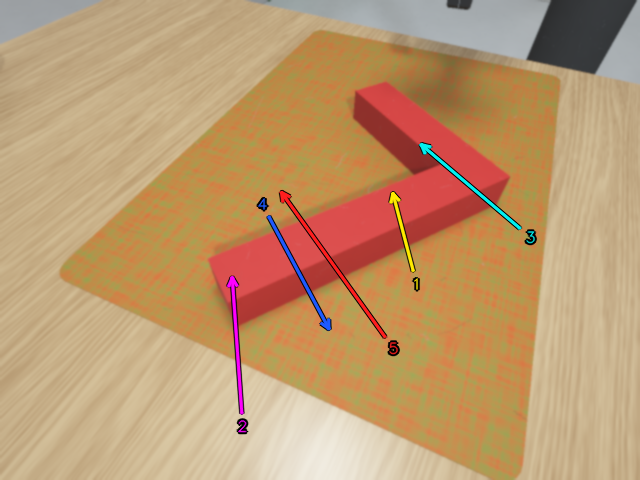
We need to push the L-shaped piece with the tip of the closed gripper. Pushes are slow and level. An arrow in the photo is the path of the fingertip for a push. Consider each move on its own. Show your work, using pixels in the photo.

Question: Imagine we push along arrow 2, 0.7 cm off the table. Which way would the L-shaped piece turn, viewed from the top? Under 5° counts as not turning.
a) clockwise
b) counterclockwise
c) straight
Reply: Center of mass: (386, 188)
Path: (241, 412) to (232, 277)
Looking along the push, its line passes 8.6 cm left of the center of mass.
Pushing on the left turns it clockwise.
Answer: a

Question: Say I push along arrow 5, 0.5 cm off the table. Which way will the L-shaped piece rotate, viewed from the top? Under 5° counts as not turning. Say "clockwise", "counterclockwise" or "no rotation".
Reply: Center of mass: (386, 188)
Path: (384, 336) to (281, 192)
Looking along the push, its line passes 4.9 cm left of the center of mass.
Pushing on the left turns it clockwise.
Answer: clockwise
